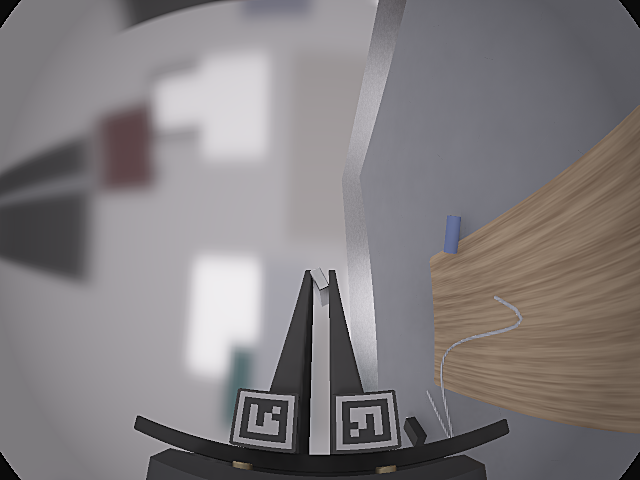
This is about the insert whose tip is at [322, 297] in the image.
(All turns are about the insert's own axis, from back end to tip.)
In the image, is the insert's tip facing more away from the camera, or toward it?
Away
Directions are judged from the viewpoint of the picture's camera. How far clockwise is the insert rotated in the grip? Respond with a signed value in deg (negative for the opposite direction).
-26.0
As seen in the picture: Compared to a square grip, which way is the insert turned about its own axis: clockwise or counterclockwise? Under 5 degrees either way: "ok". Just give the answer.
Counterclockwise
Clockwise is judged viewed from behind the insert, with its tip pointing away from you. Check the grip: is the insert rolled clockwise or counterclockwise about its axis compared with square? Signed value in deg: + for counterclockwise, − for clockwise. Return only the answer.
26.0
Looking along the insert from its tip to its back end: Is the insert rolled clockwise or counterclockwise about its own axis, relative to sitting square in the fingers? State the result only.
Clockwise
